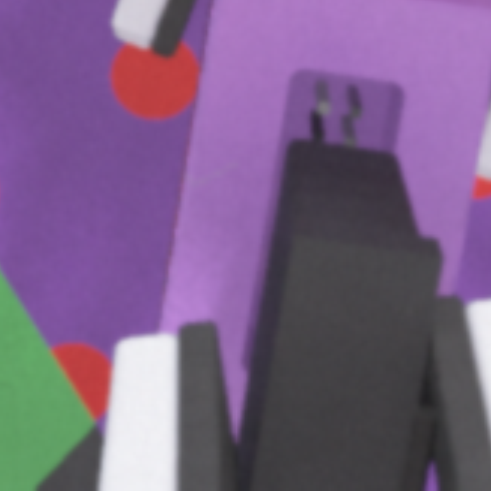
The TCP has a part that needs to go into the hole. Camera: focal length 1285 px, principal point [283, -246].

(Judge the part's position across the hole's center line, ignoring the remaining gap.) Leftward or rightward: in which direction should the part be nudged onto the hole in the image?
Rightward
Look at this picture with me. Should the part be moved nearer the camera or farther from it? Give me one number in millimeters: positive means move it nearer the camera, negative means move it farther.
+2 mm
